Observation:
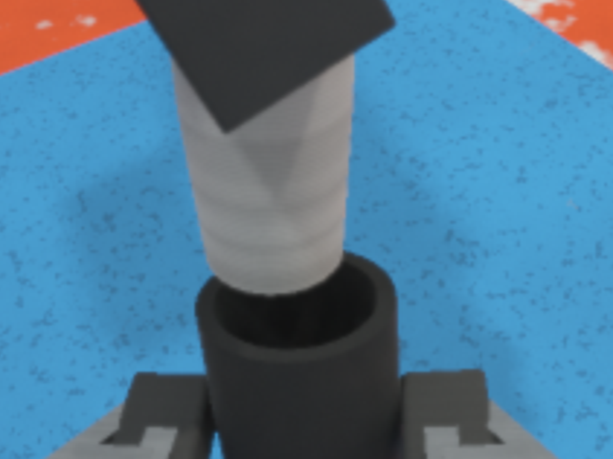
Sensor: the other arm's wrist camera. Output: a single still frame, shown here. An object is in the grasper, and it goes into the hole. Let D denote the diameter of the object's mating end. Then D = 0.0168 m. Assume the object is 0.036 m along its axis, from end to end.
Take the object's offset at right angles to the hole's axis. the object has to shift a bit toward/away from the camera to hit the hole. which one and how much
toward, 4.3 mm
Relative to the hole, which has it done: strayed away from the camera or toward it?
away
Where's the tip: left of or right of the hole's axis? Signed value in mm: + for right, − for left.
-1.6
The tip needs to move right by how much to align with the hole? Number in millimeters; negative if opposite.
1.6
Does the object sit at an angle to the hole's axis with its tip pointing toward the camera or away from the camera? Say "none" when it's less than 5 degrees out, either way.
Away
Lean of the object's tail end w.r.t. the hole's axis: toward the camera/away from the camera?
Toward
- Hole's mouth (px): x=295, y=298
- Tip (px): x=274, y=248
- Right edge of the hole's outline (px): x=377, y=290
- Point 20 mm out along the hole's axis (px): x=278, y=123
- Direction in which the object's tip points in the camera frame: [-0.01, 0.91, 0.42]
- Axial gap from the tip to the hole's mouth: 3.7 mm
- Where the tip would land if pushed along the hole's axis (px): x=277, y=277
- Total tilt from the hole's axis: 7 degrees
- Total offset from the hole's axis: 4.6 mm
